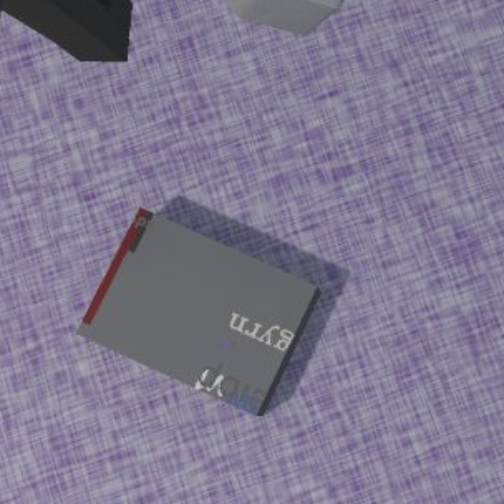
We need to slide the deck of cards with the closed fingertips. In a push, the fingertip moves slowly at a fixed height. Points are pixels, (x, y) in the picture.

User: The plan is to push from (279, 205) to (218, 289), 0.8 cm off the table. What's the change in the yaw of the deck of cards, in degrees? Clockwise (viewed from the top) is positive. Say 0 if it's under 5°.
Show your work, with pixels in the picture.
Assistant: In the picture, it goes mostly down.
The center of mass is at (201, 312).
The push's line passes through the center of mass.
Pushing down, through the center of mass, slides it with almost no turn.
Answer: 0
